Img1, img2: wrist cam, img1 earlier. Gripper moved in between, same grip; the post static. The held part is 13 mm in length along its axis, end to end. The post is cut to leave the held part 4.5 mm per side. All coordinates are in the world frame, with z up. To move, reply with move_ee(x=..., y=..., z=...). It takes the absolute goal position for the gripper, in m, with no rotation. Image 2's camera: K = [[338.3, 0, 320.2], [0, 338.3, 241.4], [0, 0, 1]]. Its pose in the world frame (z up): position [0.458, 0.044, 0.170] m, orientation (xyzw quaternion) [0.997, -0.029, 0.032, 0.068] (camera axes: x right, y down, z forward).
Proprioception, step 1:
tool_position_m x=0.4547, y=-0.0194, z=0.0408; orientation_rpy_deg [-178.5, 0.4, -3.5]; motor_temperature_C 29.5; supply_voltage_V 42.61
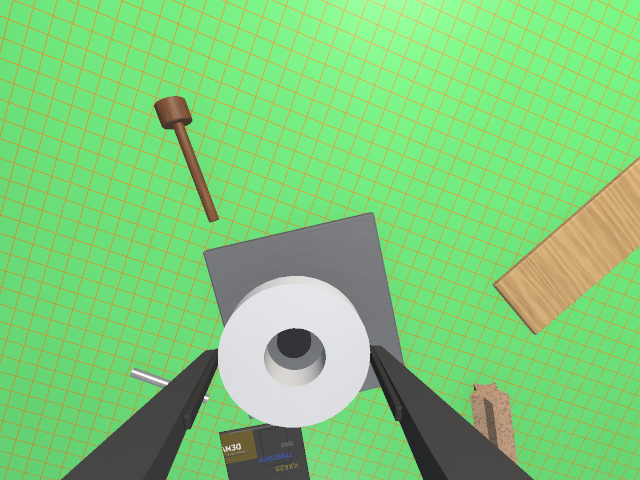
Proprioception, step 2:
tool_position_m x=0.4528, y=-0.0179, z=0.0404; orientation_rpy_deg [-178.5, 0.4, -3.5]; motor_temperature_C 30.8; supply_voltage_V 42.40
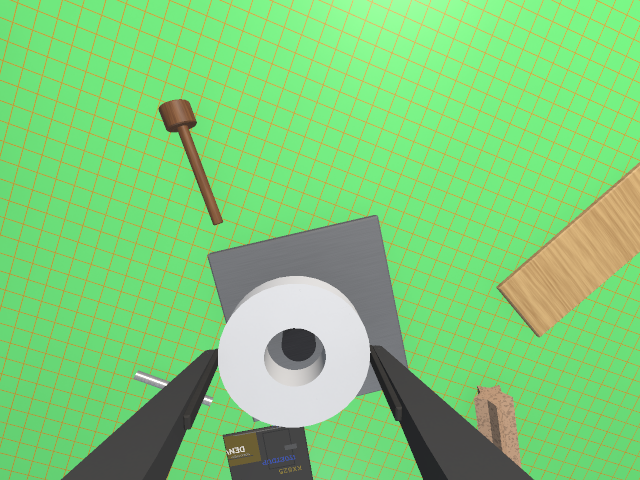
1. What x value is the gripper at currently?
0.4528
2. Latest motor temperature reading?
30.8 C
